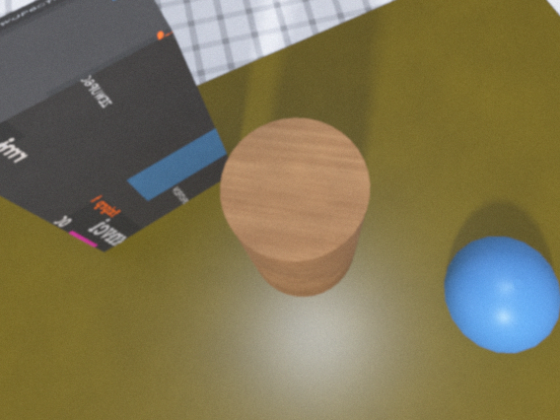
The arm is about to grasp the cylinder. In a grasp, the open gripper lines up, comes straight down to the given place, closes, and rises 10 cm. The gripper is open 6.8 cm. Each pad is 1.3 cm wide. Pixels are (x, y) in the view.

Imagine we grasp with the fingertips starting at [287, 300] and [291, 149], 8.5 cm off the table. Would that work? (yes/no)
no
